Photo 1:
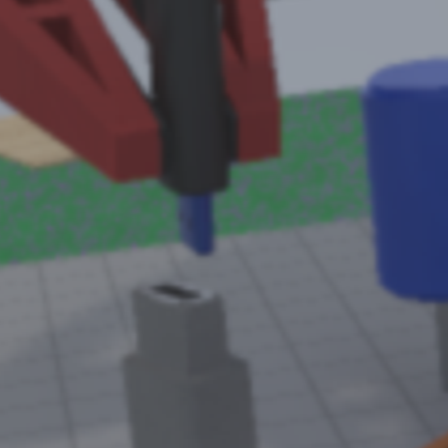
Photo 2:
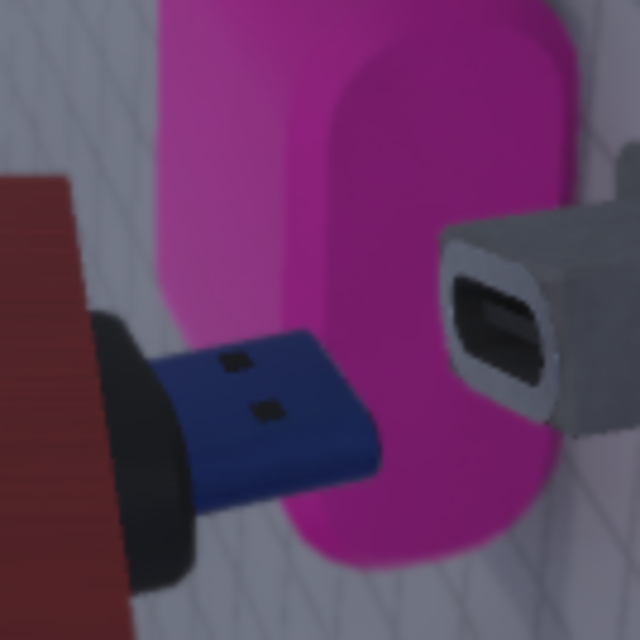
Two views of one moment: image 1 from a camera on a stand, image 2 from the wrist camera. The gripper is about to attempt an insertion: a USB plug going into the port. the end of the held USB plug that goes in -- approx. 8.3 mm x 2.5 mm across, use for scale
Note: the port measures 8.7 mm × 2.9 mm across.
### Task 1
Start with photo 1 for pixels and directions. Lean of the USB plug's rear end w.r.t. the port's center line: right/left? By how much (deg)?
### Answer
right, 2.8 degrees
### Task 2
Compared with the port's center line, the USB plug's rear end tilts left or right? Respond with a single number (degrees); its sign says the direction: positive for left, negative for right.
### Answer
-2.8
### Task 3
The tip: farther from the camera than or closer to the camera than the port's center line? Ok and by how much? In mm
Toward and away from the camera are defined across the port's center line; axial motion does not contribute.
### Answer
closer, 0.9 mm
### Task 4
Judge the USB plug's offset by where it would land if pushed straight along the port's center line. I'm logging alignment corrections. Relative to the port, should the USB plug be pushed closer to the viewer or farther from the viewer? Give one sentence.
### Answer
It should be pushed farther from the viewer.
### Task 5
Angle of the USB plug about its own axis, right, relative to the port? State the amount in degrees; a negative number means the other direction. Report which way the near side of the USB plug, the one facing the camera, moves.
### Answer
-16.3
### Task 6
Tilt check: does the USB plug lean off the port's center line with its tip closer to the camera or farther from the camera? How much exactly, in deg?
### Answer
closer, 0.5 degrees
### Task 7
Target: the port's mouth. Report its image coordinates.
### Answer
[176, 292]
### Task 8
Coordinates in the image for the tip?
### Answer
[197, 247]
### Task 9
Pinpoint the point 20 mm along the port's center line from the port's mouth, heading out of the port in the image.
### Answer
[155, 116]
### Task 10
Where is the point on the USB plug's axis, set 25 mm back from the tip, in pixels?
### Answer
[183, 21]
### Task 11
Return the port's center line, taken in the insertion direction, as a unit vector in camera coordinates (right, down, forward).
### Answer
[0.09, 0.96, 0.28]
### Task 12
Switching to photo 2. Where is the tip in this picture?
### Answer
[344, 399]
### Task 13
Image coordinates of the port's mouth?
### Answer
[497, 328]
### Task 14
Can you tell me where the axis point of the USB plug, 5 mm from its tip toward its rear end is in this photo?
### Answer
[207, 428]
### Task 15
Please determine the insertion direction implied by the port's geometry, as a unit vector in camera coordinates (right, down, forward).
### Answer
[0.95, -0.07, 0.31]
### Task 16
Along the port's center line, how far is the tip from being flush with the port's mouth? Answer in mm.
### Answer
5.1 mm
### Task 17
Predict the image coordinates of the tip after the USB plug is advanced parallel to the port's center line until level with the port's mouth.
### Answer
[479, 377]
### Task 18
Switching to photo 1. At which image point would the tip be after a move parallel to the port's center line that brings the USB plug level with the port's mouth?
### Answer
[202, 291]
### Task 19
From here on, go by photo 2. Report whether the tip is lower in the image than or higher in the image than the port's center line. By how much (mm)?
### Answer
lower, 1.5 mm
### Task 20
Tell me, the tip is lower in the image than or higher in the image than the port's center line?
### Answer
lower
